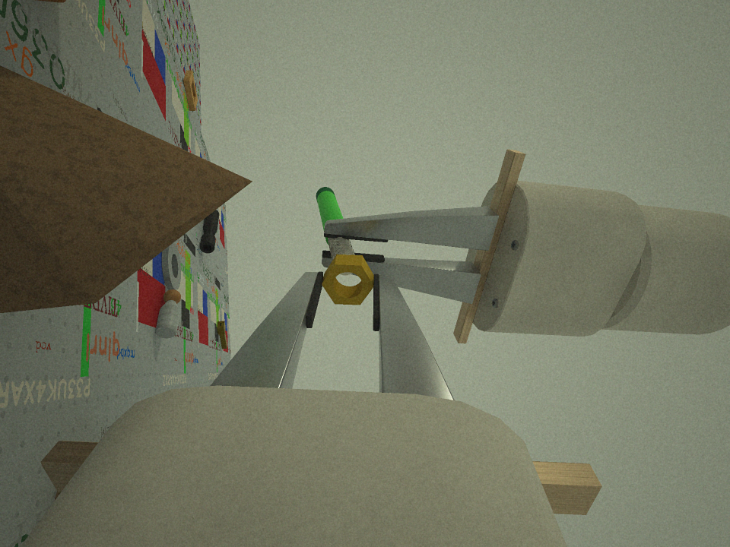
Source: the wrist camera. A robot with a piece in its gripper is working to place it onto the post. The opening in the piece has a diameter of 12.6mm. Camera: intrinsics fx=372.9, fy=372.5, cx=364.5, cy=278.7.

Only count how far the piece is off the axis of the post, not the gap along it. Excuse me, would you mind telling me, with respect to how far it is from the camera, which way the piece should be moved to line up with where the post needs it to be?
Farther from the camera

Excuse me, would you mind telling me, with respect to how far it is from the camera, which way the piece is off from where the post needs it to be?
Too near the camera

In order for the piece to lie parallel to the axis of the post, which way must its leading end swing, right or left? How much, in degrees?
11° left

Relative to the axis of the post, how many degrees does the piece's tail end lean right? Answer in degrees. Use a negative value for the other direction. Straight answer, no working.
-11

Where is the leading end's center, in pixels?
[349, 274]

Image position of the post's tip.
[345, 265]

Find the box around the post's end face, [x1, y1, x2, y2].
[334, 254, 357, 275]

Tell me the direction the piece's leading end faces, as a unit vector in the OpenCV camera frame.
[0.02, -0.48, 0.88]

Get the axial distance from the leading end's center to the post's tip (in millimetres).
13.9

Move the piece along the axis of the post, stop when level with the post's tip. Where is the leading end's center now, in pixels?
[345, 260]

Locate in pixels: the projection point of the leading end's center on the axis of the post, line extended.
[350, 278]
